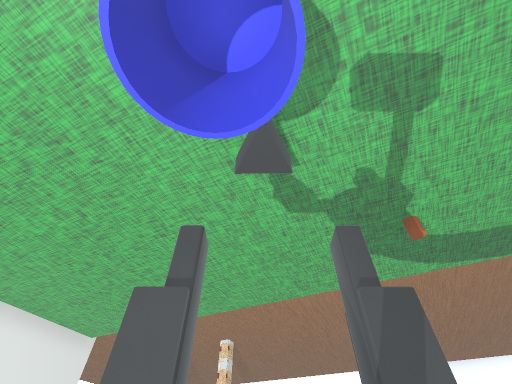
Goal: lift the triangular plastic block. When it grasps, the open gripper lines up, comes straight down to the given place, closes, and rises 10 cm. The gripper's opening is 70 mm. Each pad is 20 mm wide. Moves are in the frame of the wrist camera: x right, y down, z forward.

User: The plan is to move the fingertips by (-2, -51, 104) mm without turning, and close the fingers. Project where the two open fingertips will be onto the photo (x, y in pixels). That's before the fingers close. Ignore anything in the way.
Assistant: (224, 164) and (298, 163)

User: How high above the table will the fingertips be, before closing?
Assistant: 11 mm

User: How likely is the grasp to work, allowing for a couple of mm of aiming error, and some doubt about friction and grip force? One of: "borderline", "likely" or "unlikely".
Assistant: likely

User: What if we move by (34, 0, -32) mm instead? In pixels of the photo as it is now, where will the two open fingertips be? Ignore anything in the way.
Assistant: (270, 246) and (429, 246)

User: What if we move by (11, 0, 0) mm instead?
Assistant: (227, 234) and (352, 234)

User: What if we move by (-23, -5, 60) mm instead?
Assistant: (192, 215) and (281, 215)

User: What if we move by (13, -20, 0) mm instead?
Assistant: (231, 199) and (355, 198)

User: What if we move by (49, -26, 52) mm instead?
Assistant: (284, 189) and (376, 189)

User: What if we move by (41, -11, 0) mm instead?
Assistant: (280, 215) and (405, 215)

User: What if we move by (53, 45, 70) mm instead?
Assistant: (286, 276) and (371, 276)

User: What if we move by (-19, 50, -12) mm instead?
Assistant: (166, 335) and (302, 335)
